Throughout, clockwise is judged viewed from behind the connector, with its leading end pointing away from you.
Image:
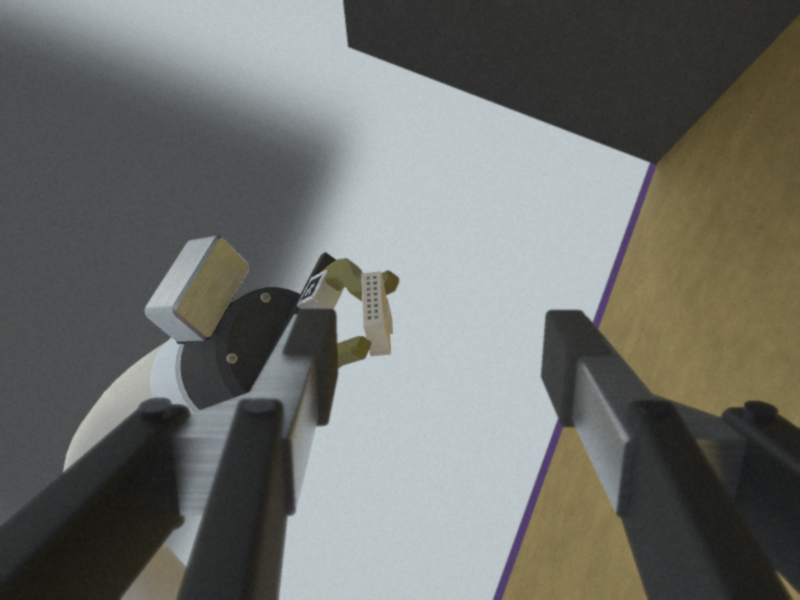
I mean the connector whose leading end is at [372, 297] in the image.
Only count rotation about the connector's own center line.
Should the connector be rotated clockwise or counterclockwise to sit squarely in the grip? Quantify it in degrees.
24 degrees counterclockwise

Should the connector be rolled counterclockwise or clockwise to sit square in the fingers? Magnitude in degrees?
24 degrees counterclockwise
